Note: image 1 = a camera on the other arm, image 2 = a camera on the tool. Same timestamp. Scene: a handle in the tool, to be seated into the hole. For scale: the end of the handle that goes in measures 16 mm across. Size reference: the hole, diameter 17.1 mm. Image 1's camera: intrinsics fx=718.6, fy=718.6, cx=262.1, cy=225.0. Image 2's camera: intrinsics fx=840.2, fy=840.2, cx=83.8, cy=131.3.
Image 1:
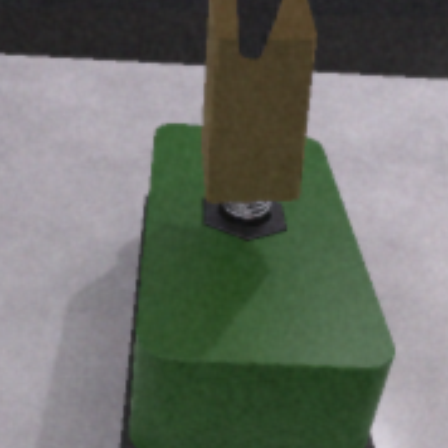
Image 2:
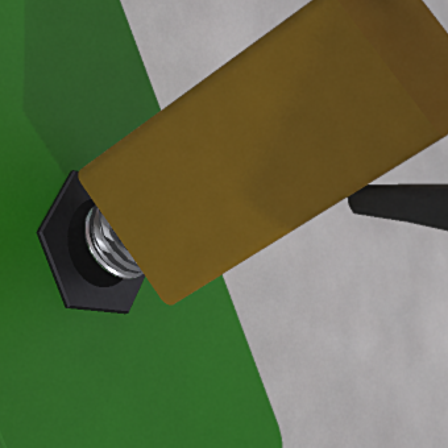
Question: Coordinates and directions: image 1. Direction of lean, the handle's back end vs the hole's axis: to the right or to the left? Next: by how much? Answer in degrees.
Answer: 3° left

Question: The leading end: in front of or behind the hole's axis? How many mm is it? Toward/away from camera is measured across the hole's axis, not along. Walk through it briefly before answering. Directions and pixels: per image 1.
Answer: Image 1: leading end at (246, 200), hole at (244, 212)
Image 2: leading end at (116, 240), hole at (102, 242)
Let g be the gap along the axis, d the offset away from image 1's camera, and s the offset to the right in image 1
s ≈ 0.1 mm
In image 1 it looks 3.6 mm out along the axis: 0.86 g + 0.51 d = 3.6
In image 2 it looks 0.2 mm across the axis (down is positive): 0.99 d + 0.15 s = 0.2
Solving: g = 4.1 mm, d = 0.2 mm
Answer: 0.2 mm behind

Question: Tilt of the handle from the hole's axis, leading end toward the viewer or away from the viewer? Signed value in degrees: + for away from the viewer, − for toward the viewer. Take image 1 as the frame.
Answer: 18
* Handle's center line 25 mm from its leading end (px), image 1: (251, 140)
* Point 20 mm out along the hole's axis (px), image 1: (253, 154)
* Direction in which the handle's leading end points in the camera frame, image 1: [-0.07, 0.65, 0.75]
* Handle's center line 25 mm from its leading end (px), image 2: (205, 181)
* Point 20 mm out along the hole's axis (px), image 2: (178, 231)
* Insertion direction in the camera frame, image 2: [-0.64, 0.19, 0.74]
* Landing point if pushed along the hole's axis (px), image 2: (102, 242)
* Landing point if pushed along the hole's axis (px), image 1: (244, 211)
